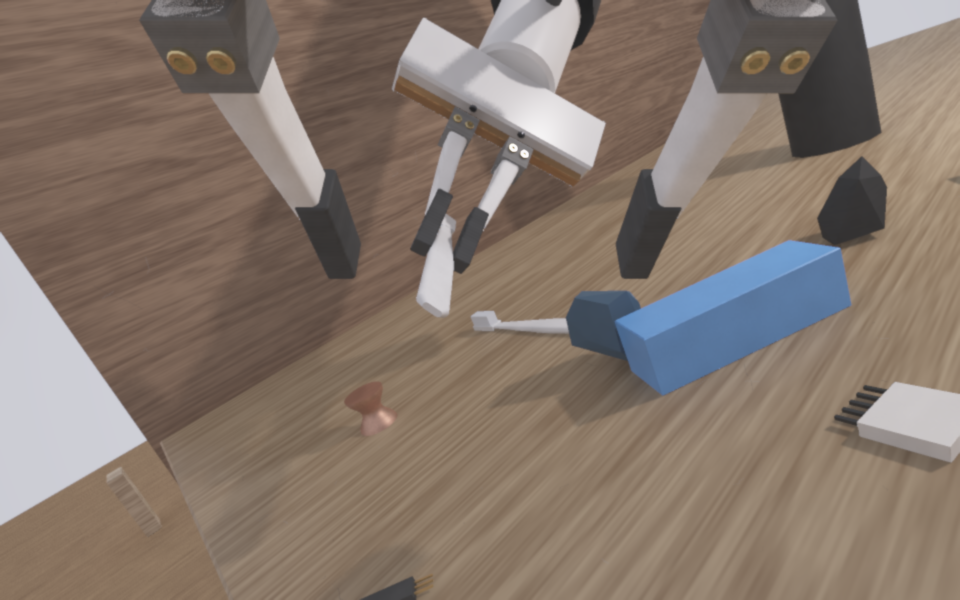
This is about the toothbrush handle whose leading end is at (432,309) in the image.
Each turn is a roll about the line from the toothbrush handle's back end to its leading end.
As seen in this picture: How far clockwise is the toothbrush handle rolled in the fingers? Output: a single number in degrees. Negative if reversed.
+10
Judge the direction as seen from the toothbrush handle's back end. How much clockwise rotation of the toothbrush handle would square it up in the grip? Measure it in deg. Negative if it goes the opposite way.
+10
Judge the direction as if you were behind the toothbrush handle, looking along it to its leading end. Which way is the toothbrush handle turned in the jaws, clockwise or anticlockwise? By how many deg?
Anticlockwise, 10 degrees
